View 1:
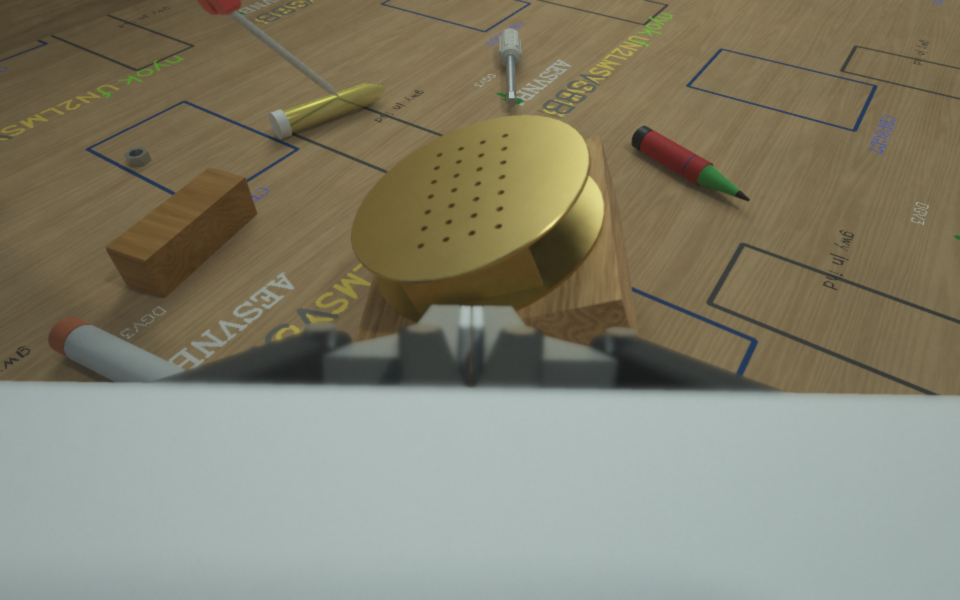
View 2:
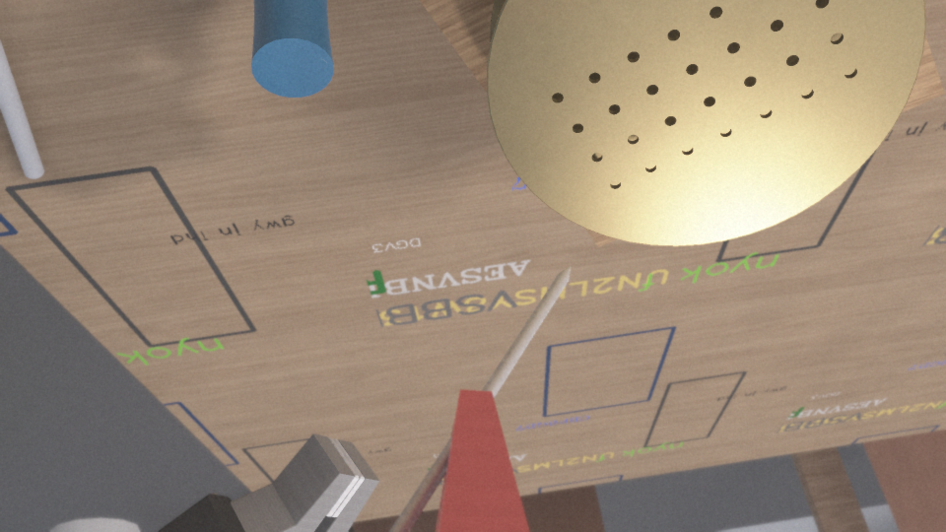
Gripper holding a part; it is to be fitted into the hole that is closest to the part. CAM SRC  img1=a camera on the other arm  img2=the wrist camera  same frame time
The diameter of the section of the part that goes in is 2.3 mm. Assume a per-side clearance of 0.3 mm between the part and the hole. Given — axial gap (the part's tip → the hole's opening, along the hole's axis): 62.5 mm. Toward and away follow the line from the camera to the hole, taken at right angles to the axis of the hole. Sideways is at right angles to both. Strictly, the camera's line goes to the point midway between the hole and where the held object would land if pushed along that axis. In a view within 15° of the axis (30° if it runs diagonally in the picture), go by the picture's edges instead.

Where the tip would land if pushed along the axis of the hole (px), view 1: [422, 244]
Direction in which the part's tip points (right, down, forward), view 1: [0.56, 0.32, 0.76]
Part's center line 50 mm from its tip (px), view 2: [440, 467]
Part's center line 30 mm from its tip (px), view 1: [256, 32]
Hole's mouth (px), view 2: [557, 97]
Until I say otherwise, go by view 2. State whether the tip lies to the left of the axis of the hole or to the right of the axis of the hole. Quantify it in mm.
Right, 0.7 mm
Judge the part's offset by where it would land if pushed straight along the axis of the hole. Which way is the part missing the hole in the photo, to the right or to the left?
It's missing it to the right.
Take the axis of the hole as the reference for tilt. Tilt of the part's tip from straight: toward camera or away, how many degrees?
Away, 3°
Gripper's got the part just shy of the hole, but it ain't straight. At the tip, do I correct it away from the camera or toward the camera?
Toward
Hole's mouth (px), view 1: [420, 245]
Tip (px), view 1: [338, 96]
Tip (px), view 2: [570, 266]
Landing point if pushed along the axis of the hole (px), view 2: [560, 98]
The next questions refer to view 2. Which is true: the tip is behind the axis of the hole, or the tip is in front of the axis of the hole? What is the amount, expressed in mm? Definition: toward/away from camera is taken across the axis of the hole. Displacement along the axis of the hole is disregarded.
Behind, 0.2 mm
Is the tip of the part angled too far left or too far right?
Too far right
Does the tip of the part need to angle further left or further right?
Further left
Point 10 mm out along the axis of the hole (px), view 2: [558, 119]
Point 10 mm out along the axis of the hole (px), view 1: [409, 225]
